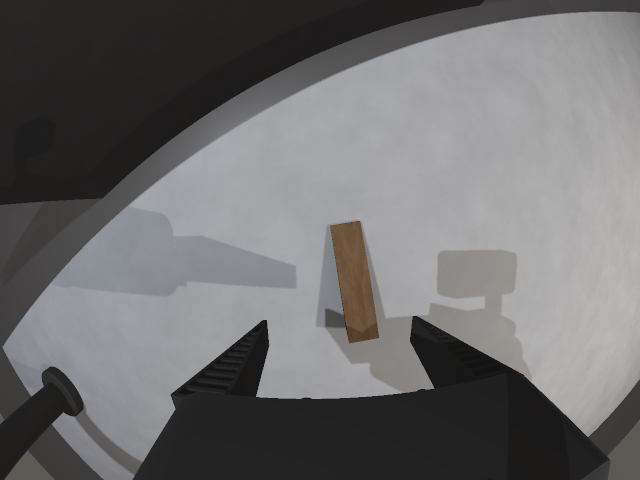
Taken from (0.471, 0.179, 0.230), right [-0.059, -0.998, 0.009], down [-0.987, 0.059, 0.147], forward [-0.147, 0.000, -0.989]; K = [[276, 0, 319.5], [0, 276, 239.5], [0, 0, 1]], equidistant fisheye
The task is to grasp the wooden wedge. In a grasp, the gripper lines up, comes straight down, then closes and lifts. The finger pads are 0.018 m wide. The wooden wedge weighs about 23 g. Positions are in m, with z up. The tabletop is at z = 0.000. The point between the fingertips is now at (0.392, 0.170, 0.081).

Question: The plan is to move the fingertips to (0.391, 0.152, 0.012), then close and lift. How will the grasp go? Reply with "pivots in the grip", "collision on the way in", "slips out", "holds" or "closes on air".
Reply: holds
